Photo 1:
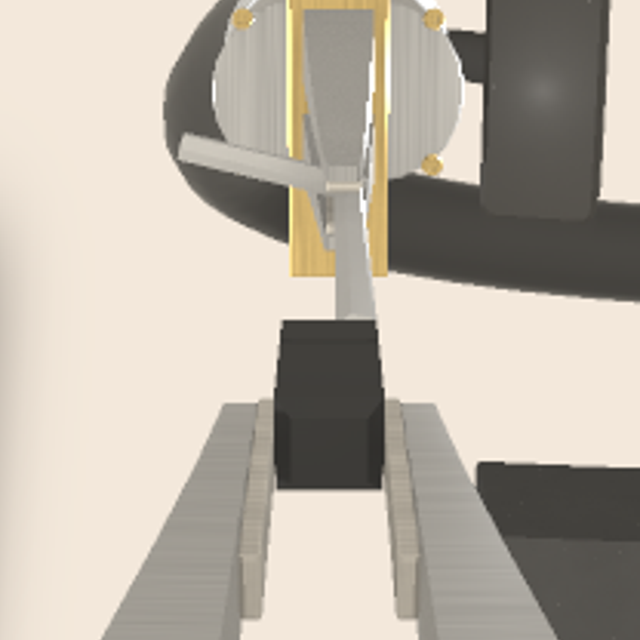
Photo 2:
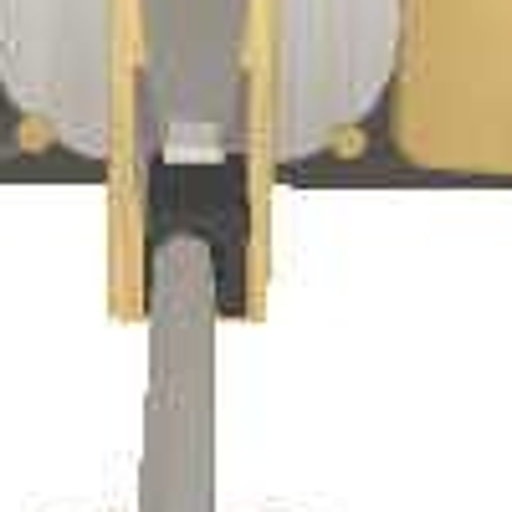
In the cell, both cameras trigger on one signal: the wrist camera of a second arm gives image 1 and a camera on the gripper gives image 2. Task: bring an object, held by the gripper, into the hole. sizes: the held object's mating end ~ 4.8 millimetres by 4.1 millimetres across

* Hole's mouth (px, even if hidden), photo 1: (329, 360)
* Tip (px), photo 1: (357, 334)
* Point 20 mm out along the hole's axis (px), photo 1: (329, 303)
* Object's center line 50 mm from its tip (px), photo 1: (350, 227)
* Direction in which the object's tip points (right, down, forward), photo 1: [0.00, 0.22, -0.97]
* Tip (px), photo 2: (184, 261)
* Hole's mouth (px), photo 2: (196, 262)
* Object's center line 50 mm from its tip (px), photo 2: (178, 471)
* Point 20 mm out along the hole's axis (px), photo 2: (196, 327)
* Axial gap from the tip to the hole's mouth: 12 mm
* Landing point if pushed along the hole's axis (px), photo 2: (185, 226)
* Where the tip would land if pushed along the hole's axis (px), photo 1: (359, 369)
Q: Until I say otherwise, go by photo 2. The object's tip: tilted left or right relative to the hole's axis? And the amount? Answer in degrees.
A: 0°
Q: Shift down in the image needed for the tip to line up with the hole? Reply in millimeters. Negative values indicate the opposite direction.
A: 3
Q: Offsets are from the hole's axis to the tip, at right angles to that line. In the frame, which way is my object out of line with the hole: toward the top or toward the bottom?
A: top
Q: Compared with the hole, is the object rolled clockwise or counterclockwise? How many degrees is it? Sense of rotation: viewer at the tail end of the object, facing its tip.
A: Counterclockwise, 14°
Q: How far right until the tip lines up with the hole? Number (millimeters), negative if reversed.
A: 1
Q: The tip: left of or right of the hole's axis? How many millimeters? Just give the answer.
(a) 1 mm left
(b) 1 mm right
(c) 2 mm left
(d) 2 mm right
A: a
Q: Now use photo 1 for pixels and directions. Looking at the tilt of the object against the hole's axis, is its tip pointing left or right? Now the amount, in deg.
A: 0°
